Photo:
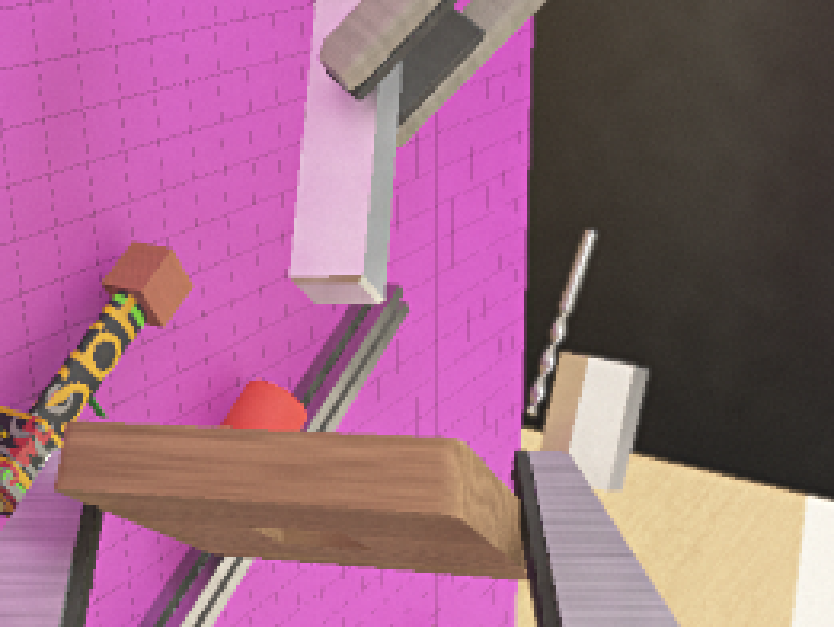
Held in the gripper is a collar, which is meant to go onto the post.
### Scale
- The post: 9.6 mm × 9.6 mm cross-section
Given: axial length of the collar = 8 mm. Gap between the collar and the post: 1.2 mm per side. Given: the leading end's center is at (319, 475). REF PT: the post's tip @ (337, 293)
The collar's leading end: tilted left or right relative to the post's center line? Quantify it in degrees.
Right, 2 degrees

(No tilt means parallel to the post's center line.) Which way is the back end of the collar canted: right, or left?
It's canted left.

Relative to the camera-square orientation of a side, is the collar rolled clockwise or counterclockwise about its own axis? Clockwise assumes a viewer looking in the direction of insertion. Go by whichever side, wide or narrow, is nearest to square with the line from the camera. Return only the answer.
Counterclockwise

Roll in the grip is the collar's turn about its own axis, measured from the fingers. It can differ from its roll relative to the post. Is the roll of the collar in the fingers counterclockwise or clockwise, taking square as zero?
Counterclockwise

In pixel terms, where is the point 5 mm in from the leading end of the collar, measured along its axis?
(314, 515)

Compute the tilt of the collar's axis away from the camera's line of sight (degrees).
79 degrees

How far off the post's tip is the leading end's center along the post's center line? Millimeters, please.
23 mm

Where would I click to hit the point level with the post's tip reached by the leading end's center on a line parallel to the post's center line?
(334, 297)

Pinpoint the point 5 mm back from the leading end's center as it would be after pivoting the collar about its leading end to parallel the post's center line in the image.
(316, 515)
